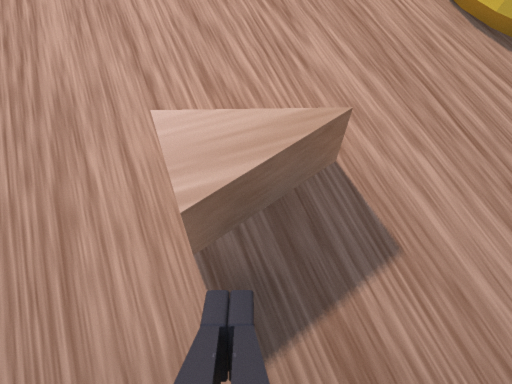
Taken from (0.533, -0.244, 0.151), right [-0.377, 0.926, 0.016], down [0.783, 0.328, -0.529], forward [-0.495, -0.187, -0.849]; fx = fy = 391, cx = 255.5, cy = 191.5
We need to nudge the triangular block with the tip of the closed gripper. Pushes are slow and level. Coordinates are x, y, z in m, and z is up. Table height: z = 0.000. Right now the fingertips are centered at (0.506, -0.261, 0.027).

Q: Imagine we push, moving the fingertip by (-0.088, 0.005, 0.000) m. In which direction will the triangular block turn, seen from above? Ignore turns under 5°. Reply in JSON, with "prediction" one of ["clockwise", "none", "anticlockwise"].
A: {"prediction": "anticlockwise"}

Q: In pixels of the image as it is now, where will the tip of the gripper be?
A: (326, 125)

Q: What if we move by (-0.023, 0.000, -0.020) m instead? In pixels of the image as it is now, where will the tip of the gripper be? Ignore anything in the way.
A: (257, 272)

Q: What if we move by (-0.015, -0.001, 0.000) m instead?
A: (246, 272)
